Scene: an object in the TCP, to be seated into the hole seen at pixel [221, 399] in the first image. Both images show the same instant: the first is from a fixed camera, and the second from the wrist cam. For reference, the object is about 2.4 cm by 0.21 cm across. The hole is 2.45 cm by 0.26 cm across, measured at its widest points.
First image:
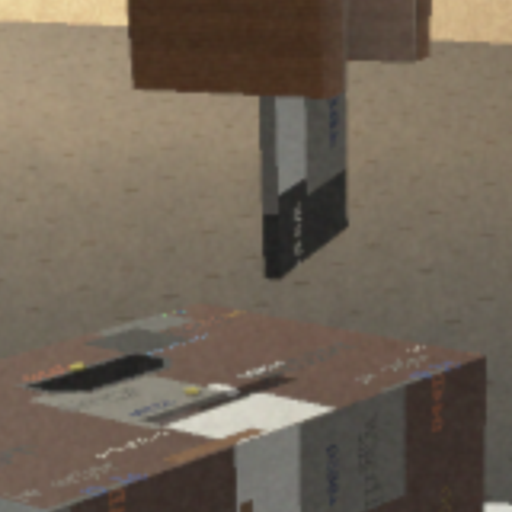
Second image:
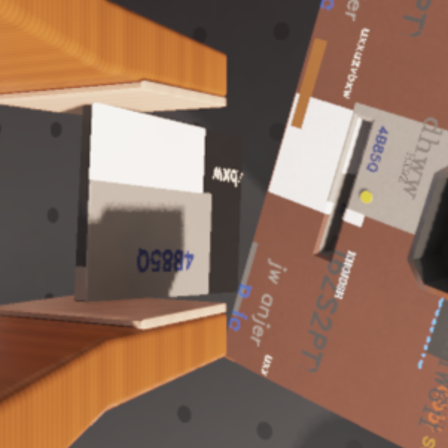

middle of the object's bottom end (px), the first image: (307, 253)
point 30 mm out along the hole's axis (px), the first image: (213, 155)
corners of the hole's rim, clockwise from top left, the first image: (146, 419), (275, 376), (291, 379), (162, 423)
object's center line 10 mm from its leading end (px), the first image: (305, 171)
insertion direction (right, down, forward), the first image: [0.00, 0.93, 0.37]
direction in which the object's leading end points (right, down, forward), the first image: [0.01, 0.90, 0.43]
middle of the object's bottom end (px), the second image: (235, 214)
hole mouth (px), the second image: (343, 188)
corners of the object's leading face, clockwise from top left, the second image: (232, 139), (243, 138), (238, 291), (227, 291)
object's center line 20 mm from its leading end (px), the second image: (150, 207)
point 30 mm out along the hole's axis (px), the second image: (248, 184)
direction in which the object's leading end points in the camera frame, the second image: [0.45, 0.06, 0.89]
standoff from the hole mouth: 18.0 mm
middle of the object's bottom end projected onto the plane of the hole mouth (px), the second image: (292, 213)
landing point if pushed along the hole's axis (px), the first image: (309, 396)
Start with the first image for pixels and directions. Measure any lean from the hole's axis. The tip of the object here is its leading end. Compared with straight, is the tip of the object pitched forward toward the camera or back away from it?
The tip is pitched back away from the camera.
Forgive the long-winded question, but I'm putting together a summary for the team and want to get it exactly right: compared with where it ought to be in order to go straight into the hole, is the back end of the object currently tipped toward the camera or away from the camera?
Toward
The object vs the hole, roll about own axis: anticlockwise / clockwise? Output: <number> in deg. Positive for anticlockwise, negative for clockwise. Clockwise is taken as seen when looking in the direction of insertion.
+19
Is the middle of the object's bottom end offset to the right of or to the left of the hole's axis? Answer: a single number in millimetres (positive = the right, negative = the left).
+11.0
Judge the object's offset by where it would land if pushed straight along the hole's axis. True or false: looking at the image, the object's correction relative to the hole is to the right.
False
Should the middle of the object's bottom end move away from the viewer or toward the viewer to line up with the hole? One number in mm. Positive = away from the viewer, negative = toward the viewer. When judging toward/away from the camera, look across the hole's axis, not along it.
-0.4
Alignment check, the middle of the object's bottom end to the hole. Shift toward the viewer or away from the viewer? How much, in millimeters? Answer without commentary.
0.4 mm toward
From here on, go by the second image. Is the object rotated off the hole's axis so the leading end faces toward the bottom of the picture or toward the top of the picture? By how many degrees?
4 deg down
